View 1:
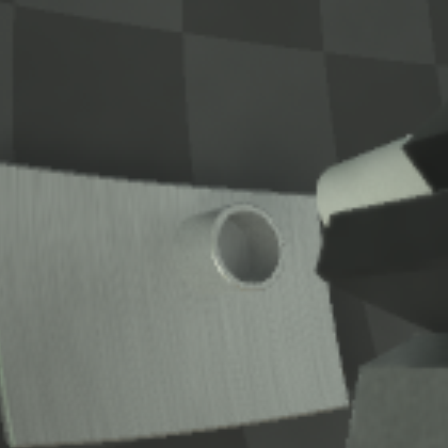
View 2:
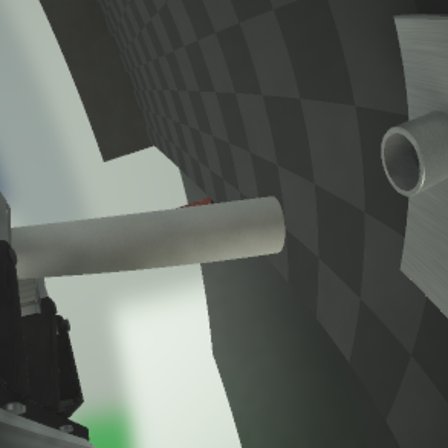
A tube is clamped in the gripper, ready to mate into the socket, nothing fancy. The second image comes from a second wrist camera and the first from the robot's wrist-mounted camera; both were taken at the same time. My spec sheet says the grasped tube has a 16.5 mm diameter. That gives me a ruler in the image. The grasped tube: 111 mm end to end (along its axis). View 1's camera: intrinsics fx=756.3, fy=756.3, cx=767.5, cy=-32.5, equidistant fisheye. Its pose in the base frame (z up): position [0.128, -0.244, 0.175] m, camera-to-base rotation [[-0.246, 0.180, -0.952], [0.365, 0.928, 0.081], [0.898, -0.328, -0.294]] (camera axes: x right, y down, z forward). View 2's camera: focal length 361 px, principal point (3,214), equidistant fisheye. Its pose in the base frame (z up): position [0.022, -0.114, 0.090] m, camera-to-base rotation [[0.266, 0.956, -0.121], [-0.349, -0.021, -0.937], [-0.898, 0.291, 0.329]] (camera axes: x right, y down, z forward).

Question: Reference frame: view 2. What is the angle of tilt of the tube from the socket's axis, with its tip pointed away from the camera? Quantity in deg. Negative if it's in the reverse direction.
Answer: -1
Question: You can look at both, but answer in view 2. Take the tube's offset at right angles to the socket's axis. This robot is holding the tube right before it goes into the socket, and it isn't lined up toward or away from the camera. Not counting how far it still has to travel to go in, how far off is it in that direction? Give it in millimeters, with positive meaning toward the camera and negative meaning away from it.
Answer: -5.8 mm
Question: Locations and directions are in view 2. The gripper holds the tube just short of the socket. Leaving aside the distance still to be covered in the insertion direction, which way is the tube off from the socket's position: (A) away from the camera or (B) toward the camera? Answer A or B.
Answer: A
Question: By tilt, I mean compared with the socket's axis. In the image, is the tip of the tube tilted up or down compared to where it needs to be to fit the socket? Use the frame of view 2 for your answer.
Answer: down
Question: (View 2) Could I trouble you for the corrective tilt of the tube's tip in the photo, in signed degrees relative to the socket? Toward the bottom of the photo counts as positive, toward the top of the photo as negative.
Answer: -10°
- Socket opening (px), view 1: (249,246)
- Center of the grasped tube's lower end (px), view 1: (346,206)
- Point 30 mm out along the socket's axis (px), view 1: (310,235)
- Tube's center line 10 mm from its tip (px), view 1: (381,194)
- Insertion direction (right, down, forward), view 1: [-0.90, 0.33, 0.29]
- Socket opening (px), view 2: (401,162)
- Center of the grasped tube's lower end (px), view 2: (274,224)
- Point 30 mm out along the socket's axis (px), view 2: (340,188)
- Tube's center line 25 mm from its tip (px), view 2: (196,234)
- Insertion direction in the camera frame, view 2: [0.90, -0.29, -0.33]
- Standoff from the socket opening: 53.4 mm
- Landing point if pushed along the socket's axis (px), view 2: (394,175)
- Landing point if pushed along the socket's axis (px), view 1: (229,232)
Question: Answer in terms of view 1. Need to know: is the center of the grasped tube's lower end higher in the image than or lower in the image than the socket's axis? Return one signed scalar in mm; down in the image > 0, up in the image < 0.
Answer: -4.3
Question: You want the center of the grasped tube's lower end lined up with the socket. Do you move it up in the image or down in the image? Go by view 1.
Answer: Down
